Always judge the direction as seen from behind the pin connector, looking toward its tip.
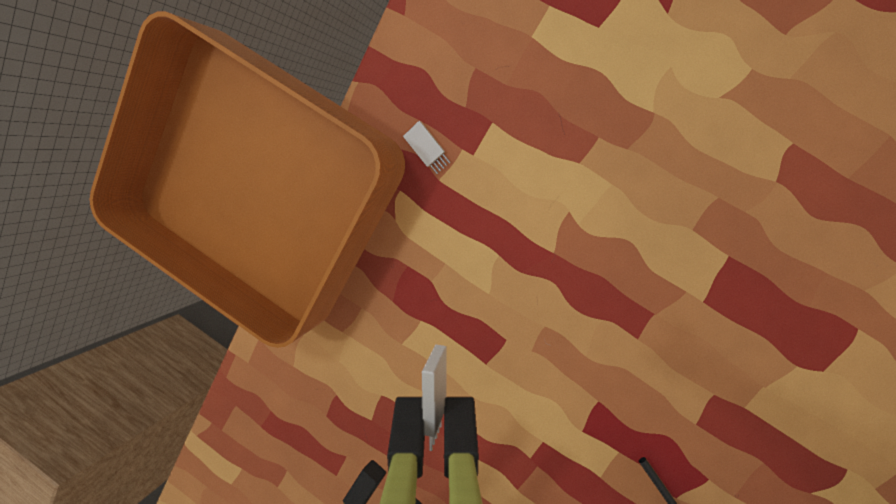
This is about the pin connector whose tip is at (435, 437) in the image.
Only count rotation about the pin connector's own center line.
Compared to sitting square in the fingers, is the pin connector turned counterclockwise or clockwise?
clockwise
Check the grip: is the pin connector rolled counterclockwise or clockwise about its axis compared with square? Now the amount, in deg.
clockwise, 15.0 degrees
